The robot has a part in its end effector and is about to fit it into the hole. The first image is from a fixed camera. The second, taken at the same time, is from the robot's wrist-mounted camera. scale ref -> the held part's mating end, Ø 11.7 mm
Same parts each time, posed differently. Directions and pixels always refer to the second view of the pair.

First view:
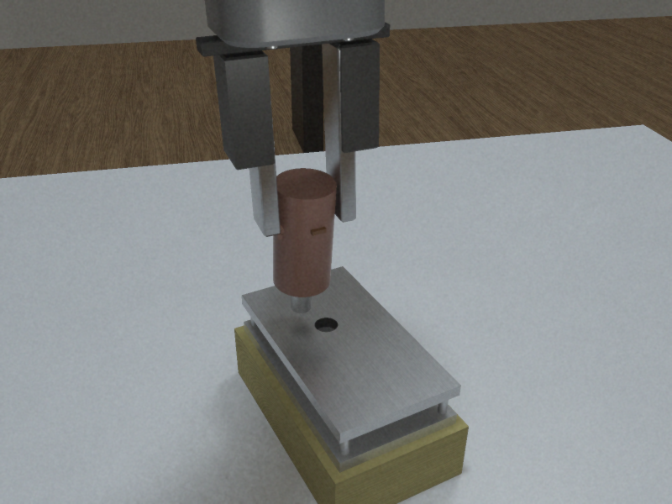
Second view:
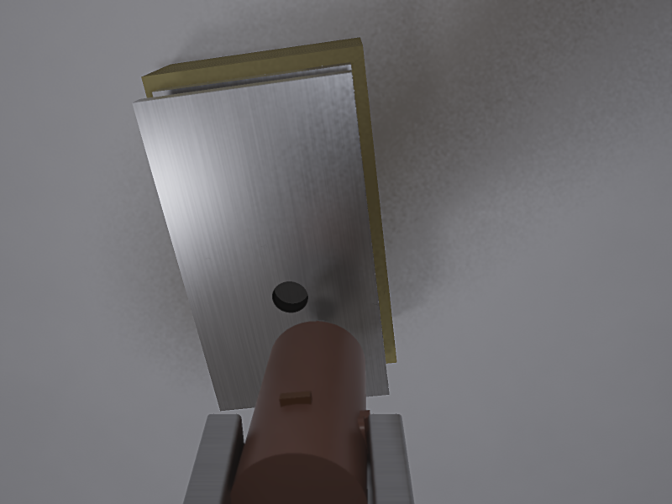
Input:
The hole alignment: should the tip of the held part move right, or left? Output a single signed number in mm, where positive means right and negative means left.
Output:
-12.9
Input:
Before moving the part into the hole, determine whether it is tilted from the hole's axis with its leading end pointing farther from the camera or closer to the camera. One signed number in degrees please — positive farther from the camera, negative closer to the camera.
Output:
4.2
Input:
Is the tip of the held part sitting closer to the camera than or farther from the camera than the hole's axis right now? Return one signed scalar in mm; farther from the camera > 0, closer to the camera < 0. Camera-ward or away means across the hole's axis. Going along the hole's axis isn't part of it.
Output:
8.8
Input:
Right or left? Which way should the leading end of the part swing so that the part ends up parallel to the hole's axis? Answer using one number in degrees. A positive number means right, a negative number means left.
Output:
-2.0
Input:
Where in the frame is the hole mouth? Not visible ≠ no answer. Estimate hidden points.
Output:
[290, 297]
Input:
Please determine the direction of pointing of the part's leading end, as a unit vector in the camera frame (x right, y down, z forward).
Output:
[0.04, -0.36, 0.93]

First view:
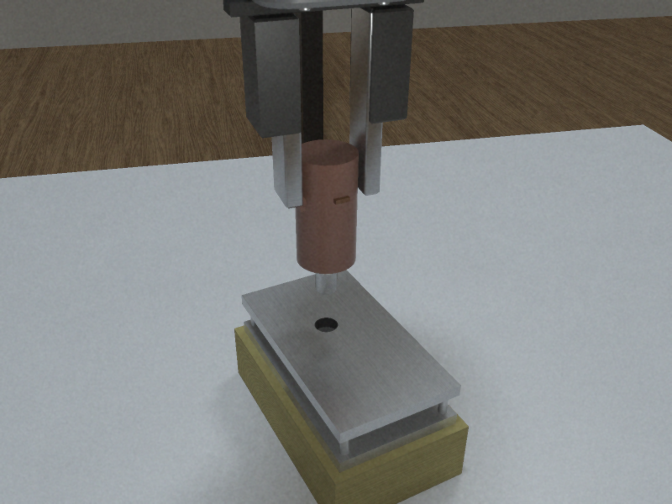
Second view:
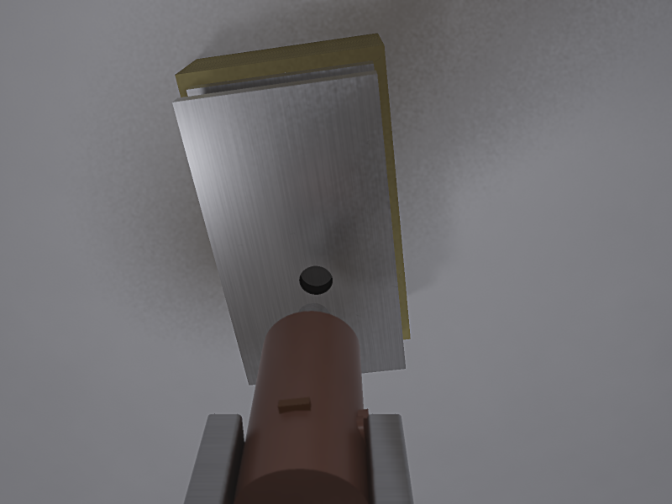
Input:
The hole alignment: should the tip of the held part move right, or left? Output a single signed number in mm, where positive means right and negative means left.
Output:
0.0
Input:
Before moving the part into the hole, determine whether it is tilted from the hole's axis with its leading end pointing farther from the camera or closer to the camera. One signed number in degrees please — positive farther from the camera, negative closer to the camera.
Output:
0.0
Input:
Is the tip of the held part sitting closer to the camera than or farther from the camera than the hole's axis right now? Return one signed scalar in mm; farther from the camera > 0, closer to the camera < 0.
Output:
-0.2
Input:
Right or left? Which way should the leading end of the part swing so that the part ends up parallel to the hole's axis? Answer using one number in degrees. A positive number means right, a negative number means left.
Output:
0.0
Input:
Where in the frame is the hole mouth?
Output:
[315, 280]
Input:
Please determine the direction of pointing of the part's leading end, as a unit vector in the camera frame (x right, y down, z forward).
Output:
[0.00, -0.47, 0.88]

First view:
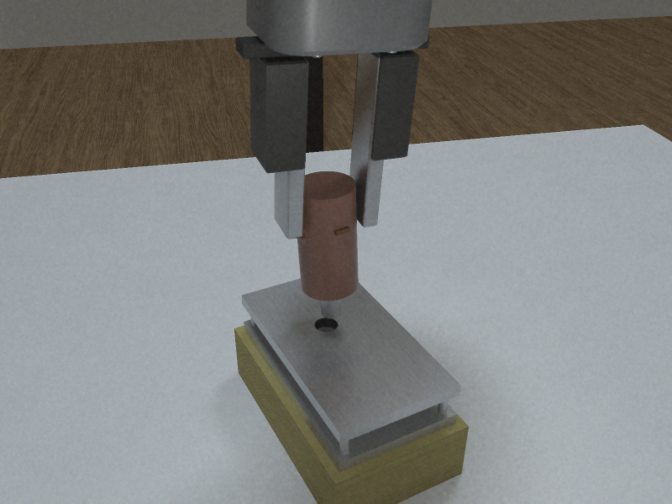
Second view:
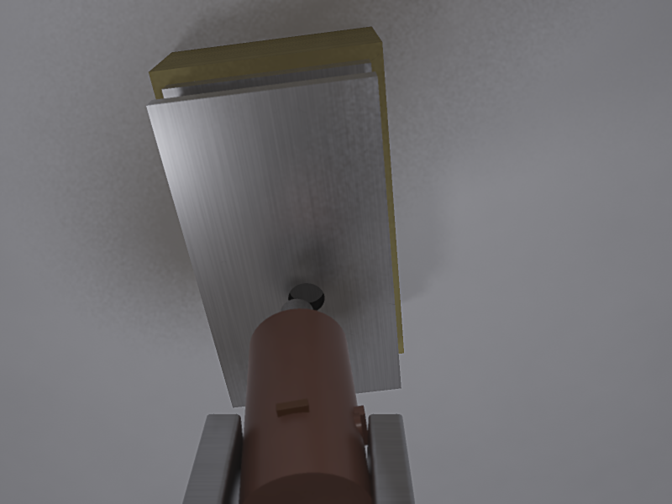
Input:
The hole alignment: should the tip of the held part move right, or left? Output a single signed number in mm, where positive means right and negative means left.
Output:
3.4
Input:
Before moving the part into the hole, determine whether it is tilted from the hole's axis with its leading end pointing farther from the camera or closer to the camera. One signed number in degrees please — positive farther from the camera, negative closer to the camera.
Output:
-0.2
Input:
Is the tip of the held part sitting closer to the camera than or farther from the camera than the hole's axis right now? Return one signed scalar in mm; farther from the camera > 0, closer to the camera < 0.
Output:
1.0
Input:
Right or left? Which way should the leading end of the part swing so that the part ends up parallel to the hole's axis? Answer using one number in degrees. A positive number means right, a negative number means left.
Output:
2.8
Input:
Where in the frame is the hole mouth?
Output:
[306, 298]
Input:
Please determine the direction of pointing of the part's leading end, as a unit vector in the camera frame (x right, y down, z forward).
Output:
[-0.09, -0.50, 0.86]

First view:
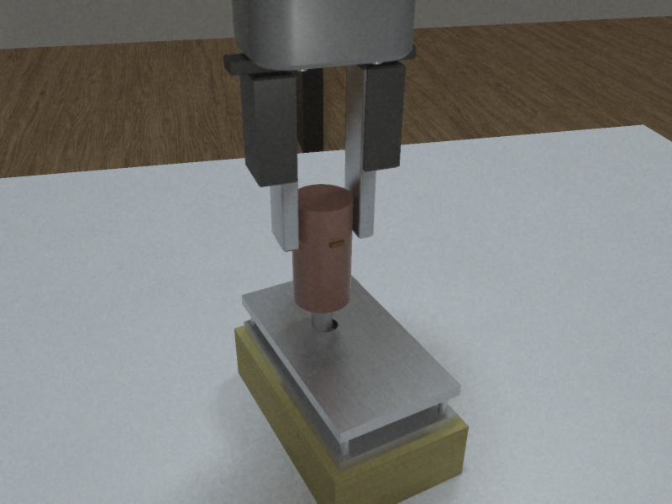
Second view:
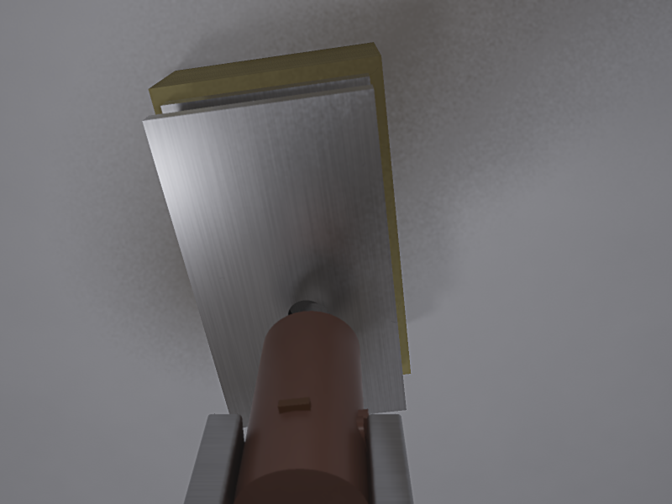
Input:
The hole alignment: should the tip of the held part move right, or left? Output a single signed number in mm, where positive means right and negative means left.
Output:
-2.6
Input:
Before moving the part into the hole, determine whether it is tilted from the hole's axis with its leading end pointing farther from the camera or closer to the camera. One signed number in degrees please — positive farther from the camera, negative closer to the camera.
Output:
-0.7
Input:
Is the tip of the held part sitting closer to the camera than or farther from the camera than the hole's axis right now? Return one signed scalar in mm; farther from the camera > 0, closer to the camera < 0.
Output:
-0.3
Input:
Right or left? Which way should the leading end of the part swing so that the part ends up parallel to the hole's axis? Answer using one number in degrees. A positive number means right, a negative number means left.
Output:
-0.4
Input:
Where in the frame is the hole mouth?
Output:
[306, 316]
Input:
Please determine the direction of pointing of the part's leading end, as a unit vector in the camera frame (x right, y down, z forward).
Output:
[0.00, -0.47, 0.88]

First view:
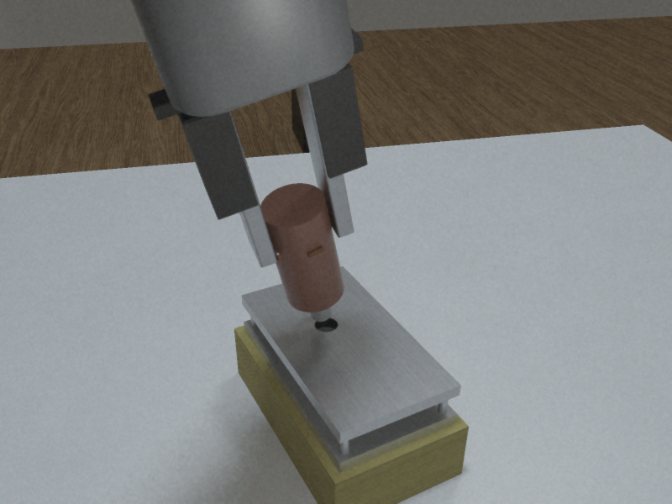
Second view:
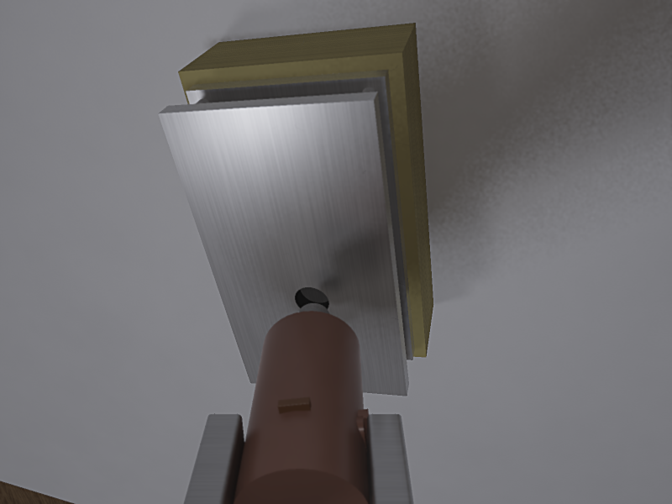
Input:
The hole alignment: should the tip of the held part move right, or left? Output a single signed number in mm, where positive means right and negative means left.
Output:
-2.7
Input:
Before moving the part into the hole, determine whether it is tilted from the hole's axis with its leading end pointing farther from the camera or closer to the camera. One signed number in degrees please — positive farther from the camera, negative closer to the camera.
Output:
12.3
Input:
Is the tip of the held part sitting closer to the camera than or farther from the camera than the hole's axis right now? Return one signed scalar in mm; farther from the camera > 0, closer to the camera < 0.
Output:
-3.2
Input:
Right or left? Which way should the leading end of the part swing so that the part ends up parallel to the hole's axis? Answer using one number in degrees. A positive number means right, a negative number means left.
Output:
9.8
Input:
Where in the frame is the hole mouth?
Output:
[311, 301]
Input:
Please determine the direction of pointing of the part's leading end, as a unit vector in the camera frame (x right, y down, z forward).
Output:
[0.00, -0.47, 0.88]

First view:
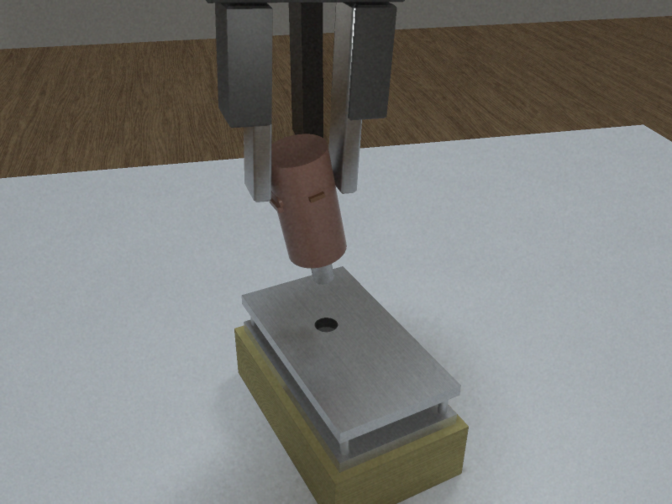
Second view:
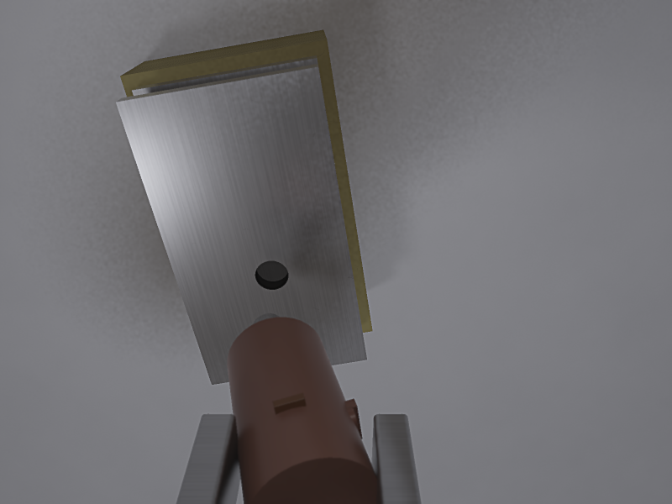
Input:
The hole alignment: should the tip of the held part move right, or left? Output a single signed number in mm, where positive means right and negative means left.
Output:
-0.4
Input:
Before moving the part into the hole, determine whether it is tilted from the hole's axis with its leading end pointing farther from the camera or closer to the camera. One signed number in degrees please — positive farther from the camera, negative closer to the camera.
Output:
4.0
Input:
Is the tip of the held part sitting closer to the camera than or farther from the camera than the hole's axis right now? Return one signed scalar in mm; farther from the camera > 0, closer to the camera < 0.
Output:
4.6
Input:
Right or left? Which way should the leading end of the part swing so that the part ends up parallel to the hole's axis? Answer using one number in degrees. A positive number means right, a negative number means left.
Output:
10.5
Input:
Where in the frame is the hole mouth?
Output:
[271, 275]
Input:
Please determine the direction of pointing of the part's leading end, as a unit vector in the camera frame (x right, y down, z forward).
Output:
[-0.24, -0.40, 0.88]
